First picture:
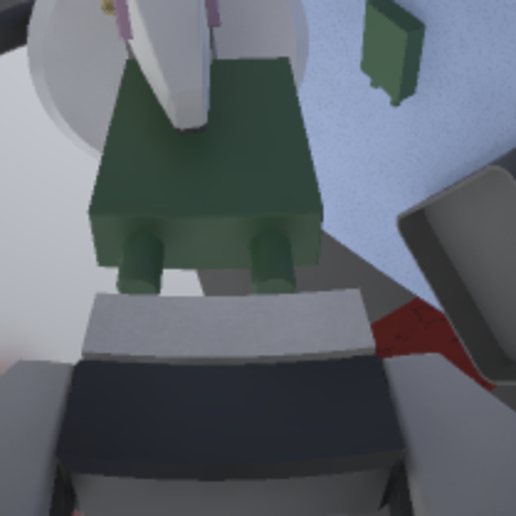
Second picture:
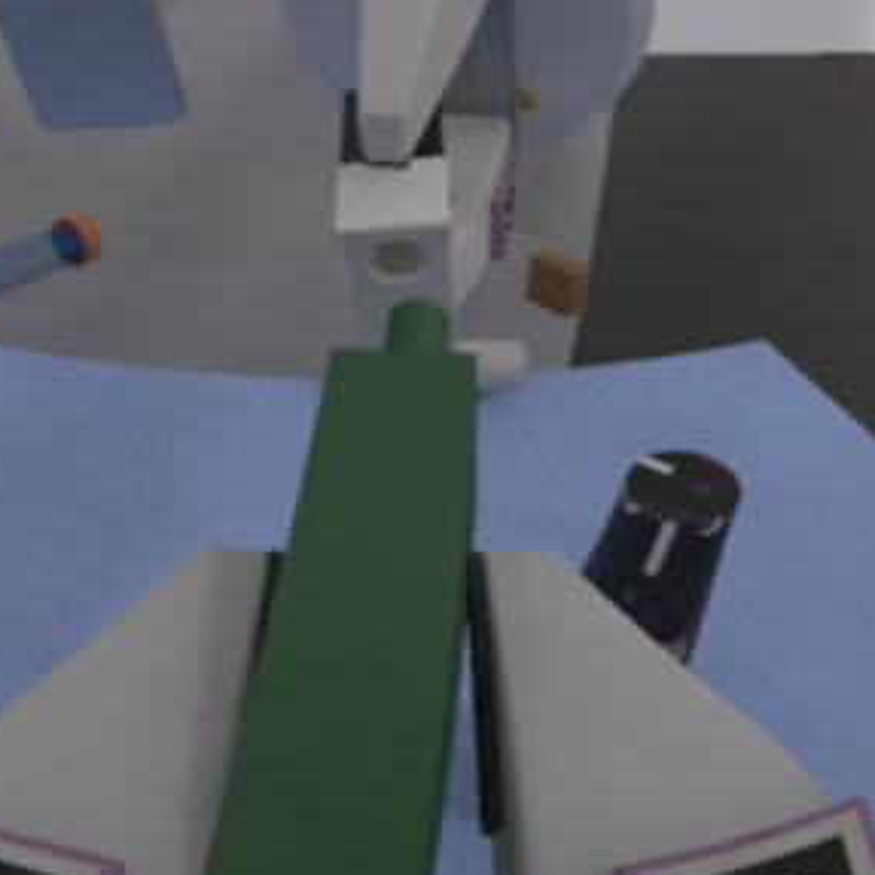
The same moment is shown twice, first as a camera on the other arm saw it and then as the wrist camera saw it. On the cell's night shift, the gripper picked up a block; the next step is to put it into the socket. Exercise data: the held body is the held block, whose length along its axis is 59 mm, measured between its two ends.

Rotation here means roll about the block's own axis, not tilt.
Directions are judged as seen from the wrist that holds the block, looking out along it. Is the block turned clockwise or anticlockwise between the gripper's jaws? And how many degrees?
6° anticlockwise
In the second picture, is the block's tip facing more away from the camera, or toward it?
away
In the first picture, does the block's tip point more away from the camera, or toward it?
toward
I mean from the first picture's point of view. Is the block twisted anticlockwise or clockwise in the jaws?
clockwise
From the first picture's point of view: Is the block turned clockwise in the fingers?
yes
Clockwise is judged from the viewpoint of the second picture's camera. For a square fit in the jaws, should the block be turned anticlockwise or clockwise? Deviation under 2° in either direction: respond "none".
clockwise
